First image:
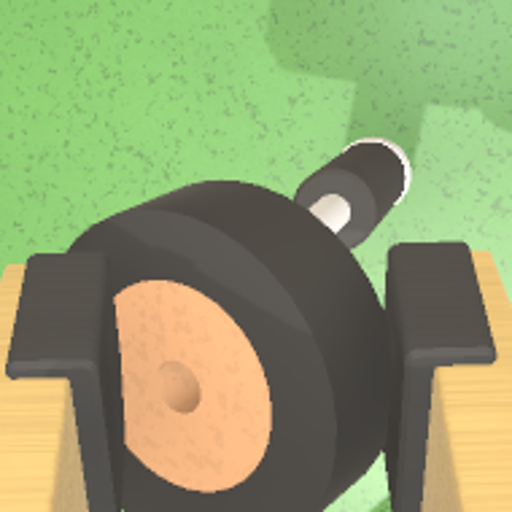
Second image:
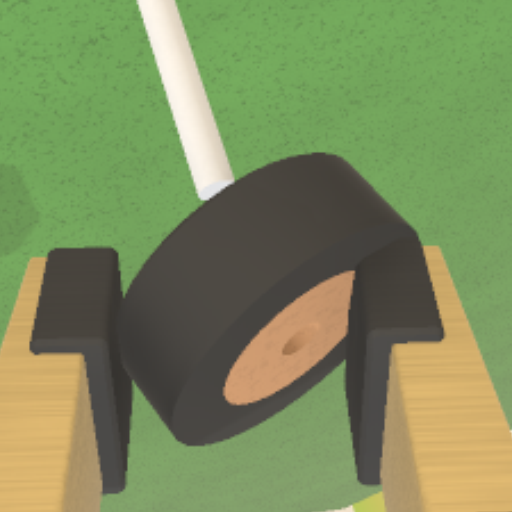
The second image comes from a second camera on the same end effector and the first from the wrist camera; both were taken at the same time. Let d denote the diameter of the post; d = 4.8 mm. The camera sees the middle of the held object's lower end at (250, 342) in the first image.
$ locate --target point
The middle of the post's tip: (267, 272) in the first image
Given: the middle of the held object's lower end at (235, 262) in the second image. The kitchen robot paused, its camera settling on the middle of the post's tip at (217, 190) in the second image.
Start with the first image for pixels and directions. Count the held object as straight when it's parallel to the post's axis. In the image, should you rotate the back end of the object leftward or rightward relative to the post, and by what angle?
Rightward, 20°

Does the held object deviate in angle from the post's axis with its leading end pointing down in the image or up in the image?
up

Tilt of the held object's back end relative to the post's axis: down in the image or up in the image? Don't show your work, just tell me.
down

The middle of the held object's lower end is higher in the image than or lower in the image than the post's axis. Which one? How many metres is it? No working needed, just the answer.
lower, 0.0044 m

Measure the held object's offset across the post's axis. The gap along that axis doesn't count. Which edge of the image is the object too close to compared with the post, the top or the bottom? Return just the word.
bottom

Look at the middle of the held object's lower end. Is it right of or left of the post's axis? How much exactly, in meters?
right, 0.0011 m

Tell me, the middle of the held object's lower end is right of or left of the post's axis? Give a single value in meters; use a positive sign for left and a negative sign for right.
-0.0011

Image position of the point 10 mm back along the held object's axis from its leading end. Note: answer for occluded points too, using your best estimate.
(189, 380)

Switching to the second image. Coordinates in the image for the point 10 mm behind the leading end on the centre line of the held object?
(291, 327)

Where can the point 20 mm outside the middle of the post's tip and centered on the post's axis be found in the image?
(267, 344)

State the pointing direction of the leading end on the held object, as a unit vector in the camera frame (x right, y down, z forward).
[-0.60, -0.65, 0.46]

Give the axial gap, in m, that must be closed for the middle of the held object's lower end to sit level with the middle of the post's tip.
0.0113 m

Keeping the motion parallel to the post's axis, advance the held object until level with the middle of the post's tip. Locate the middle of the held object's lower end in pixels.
(208, 176)

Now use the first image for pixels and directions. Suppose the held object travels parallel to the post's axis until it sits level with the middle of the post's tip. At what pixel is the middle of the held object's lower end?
(277, 313)
